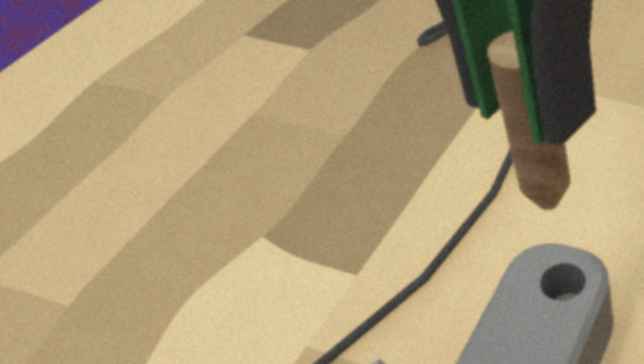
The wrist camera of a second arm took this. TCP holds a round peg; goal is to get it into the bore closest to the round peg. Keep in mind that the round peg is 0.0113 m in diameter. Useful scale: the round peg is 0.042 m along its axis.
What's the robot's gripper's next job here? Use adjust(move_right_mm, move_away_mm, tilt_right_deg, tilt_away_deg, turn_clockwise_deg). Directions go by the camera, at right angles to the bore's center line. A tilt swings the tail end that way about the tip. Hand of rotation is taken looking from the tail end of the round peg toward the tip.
adjust(0.0, -0.1, 1, 0, 0)
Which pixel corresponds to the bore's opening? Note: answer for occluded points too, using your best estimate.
(562, 281)
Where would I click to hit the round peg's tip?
(548, 202)
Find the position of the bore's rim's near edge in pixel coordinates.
(566, 300)
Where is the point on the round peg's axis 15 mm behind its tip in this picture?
(539, 154)
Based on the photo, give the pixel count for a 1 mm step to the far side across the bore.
3.2
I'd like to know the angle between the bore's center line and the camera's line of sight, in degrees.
36°
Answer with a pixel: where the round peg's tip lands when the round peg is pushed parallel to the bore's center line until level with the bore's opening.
(562, 281)
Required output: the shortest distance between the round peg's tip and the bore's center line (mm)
0.1 mm
